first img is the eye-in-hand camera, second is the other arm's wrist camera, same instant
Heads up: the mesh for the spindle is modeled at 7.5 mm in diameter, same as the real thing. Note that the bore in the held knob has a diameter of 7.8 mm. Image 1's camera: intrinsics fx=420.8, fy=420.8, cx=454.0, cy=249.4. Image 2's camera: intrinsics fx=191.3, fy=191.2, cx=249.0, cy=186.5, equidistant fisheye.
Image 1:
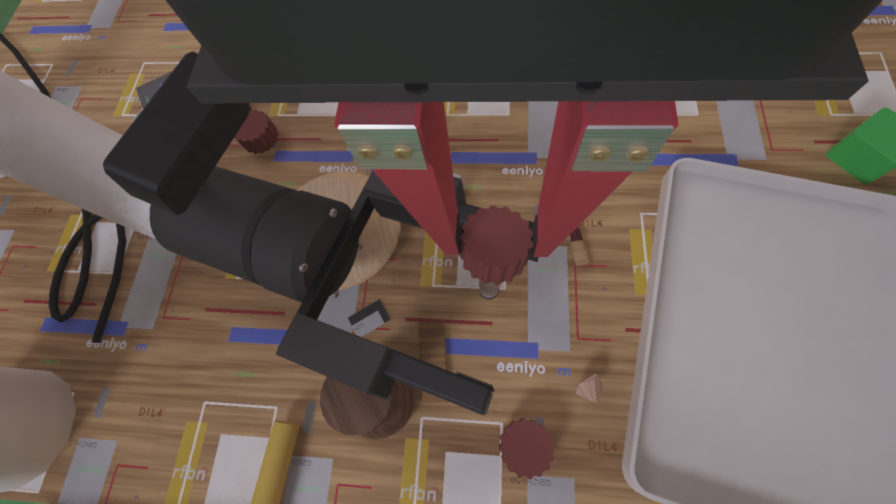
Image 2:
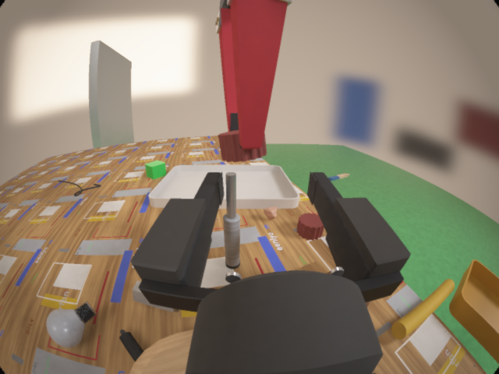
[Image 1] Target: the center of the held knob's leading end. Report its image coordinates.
[493, 254]
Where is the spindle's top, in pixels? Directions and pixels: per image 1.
[488, 243]
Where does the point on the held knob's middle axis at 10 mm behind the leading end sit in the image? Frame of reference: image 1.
[495, 244]
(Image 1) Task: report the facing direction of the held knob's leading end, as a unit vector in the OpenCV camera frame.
[0.00, 0.48, 0.88]
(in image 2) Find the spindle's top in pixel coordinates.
[231, 173]
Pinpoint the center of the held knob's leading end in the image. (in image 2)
[244, 156]
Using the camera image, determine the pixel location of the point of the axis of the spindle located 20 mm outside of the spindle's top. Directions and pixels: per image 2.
[231, 145]
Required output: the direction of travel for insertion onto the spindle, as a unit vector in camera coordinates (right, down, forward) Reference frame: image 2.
[-0.03, 0.91, 0.40]
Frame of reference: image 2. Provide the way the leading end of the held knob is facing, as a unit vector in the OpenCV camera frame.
[0.12, 0.92, 0.37]
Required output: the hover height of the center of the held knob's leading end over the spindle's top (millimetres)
11.6
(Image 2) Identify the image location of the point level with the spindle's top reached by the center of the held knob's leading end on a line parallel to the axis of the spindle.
[244, 171]
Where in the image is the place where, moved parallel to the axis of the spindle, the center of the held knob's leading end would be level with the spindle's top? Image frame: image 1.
[493, 262]
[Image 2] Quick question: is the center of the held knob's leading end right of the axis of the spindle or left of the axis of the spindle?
Right
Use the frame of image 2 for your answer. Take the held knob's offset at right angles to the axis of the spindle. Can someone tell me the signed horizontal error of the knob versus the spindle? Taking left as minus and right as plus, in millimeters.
+9.3 mm
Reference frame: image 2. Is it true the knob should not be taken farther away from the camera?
Yes
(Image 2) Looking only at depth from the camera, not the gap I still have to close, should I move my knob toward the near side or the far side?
Toward the near side.
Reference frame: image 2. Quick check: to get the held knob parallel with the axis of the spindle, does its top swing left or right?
Right
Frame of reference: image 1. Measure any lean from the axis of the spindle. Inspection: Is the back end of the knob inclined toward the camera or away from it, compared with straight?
The back end is inclined 8° away from the camera.
